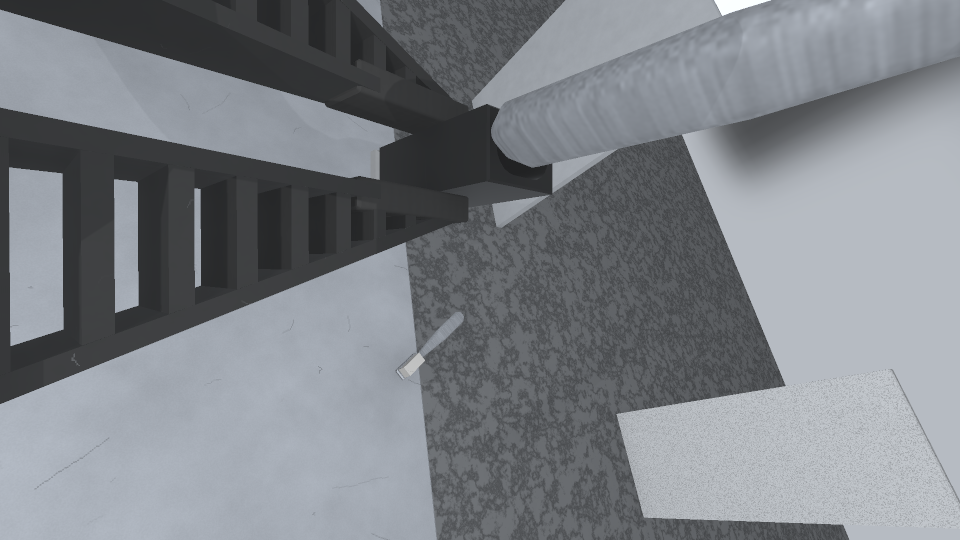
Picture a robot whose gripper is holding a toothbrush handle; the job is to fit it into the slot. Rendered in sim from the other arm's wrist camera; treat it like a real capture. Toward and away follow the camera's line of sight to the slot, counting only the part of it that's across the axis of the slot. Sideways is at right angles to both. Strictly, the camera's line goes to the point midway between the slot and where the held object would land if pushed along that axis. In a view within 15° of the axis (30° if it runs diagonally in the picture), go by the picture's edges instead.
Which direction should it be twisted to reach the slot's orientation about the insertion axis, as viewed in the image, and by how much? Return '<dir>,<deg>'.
counterclockwise,32.0

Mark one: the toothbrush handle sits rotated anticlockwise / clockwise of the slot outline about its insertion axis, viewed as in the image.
clockwise

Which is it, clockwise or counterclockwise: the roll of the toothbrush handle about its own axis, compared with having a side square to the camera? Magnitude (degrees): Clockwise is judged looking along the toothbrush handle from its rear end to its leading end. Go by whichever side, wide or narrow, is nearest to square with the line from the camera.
35.1 degrees counterclockwise

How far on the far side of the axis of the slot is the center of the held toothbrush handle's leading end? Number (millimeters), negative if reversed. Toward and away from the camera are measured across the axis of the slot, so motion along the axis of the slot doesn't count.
-4.3

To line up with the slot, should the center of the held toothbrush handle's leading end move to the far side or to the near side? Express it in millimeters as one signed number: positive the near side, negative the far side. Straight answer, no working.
-4.3
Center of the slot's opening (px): (523, 152)
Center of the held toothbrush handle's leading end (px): (505, 140)
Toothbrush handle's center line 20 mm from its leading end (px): (610, 108)
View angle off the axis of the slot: 50.6 degrees
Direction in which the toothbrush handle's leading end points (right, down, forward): [-0.68, -0.01, 0.73]

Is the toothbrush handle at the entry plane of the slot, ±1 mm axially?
Yes
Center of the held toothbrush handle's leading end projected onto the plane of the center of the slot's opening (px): (504, 140)
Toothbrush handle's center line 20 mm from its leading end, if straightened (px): (610, 108)
